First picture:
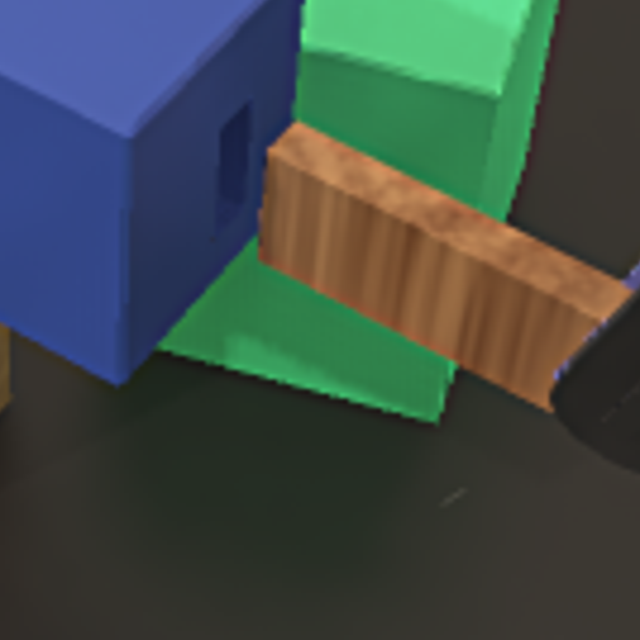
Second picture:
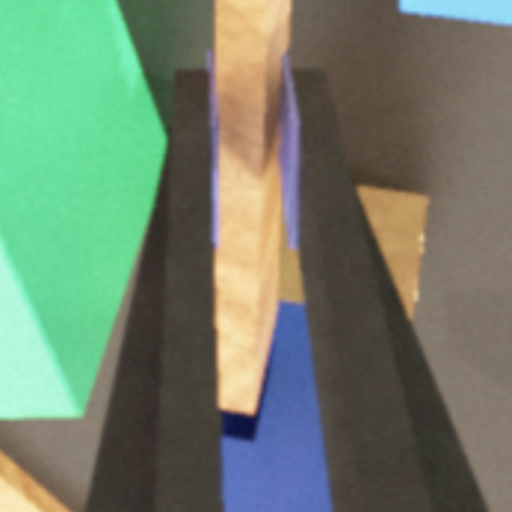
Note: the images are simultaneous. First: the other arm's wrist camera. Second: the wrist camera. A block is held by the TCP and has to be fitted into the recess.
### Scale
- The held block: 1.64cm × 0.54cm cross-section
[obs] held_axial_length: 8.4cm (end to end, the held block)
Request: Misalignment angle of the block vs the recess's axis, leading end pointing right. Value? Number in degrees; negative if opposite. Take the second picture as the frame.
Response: 0
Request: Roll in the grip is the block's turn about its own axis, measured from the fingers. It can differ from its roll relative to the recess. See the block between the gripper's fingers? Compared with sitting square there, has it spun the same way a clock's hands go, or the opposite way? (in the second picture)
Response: It has spun the same way as a clock's hands, by 13°.
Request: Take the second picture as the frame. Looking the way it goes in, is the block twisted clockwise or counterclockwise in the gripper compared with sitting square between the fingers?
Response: It's twisted clockwise in the gripper.
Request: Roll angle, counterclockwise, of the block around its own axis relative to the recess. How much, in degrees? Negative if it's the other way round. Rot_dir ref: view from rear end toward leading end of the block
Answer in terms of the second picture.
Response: 0
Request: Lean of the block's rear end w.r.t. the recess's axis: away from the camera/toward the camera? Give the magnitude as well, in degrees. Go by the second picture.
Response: 0°
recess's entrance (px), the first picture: (233, 169)
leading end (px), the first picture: (274, 190)
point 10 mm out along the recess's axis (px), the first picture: (314, 210)
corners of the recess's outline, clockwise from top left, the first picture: (253, 94), (244, 207), (213, 241), (220, 129)
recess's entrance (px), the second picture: (244, 386)
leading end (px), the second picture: (244, 360)
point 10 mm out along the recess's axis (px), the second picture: (245, 336)
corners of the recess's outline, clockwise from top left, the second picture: (234, 333), (277, 340), (254, 442), (209, 434)
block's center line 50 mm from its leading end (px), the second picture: (253, 71)
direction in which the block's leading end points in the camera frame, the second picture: [-0.01, 0.82, 0.57]
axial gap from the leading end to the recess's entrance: 5.1 mm
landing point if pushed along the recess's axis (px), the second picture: (244, 386)
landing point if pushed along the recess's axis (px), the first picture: (232, 169)
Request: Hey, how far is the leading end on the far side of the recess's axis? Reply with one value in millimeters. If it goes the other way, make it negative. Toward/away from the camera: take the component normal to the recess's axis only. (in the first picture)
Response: 0.0
